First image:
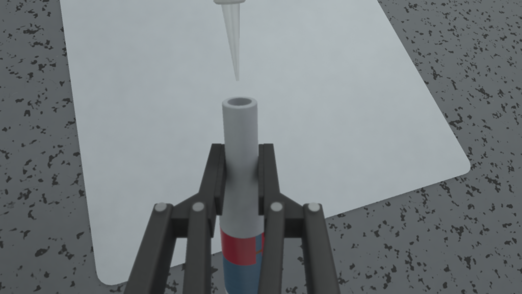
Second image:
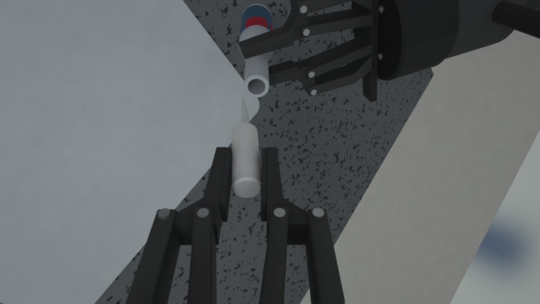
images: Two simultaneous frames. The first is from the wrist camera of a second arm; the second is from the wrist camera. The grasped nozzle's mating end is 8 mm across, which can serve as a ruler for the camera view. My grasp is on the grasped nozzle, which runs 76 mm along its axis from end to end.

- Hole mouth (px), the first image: (239, 101)
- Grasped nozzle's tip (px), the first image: (237, 80)
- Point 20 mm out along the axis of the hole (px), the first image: (237, 57)
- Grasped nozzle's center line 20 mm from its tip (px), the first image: (233, 36)
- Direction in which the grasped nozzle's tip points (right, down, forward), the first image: [0.06, 0.87, 0.49]
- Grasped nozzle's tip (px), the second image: (242, 97)
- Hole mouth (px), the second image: (256, 86)
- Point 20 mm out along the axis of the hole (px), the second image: (256, 104)
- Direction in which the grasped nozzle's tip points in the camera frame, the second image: [-0.09, -0.68, 0.73]
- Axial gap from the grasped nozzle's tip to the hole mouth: 7.4 mm
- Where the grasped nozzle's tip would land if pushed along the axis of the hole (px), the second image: (243, 91)
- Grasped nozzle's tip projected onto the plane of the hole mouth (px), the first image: (238, 95)
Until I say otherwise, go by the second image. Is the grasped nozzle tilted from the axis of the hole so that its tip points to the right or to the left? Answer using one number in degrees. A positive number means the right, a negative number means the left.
-3
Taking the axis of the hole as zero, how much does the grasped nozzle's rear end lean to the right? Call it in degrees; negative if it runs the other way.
3
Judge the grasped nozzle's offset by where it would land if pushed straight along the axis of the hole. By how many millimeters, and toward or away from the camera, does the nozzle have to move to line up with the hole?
3.4 mm toward the camera.
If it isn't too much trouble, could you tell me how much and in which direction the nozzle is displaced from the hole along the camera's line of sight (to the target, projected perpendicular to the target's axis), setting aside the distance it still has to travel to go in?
3.4 mm away from the camera
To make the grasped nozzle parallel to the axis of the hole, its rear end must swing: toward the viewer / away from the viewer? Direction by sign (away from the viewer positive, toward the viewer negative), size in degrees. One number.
-2
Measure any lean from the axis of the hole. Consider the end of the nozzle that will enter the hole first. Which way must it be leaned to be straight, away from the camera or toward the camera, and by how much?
Away from the camera, 2°
